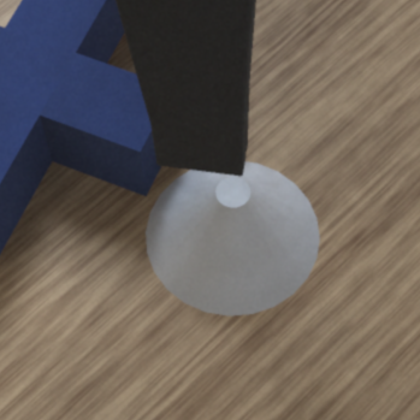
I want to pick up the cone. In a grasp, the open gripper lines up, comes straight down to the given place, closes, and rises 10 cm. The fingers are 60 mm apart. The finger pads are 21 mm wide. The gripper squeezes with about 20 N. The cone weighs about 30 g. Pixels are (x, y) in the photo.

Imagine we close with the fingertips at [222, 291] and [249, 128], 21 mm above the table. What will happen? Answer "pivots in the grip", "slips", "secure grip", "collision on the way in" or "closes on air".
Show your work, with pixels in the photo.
Way in: clear.
The fingers overlap it by 10 mm from their tips.
They meet a corner or a slope.
That's too steep for friction to hold.
Answer: slips
